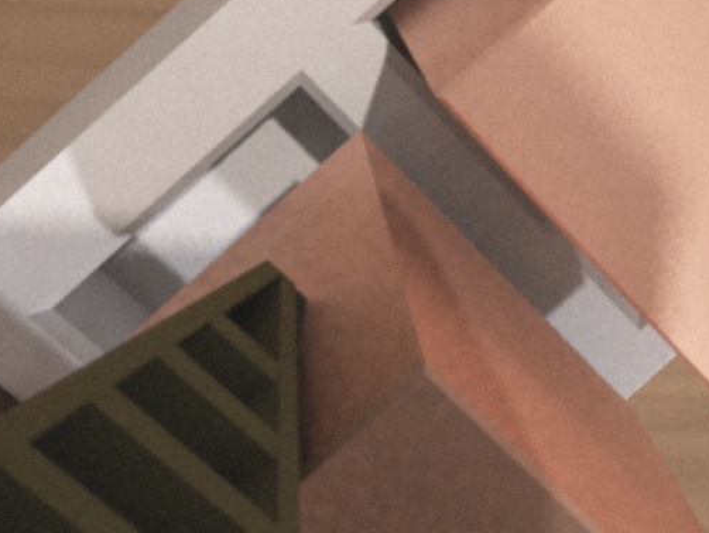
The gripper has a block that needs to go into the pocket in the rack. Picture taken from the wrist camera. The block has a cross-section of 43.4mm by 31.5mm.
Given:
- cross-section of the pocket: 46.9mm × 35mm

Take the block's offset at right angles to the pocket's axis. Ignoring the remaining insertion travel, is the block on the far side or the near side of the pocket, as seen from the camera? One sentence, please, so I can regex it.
It is on the near side.
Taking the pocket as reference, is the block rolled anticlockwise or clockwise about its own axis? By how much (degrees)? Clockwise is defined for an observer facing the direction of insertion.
0.0°
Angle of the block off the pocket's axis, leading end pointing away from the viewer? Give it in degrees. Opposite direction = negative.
-0.1
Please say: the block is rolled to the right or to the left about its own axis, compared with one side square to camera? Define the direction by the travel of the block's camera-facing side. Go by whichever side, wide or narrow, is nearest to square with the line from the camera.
Left
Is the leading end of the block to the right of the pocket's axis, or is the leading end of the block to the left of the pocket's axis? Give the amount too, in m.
Right, 0.0055 m
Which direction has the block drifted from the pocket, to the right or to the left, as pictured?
It has drifted to the right.
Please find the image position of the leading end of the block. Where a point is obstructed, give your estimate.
(386, 377)
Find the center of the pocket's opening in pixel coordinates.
(327, 344)
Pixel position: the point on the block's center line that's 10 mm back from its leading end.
(400, 442)
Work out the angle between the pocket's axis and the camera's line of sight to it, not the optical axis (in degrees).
31.7°
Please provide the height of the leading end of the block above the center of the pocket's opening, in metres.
0.0092 m
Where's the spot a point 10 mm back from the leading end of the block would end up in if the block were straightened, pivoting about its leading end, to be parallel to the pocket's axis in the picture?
(400, 441)
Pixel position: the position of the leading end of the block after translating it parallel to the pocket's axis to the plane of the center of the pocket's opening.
(375, 328)
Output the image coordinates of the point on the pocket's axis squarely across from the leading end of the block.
(334, 395)
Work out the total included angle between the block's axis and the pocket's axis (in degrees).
0.4°
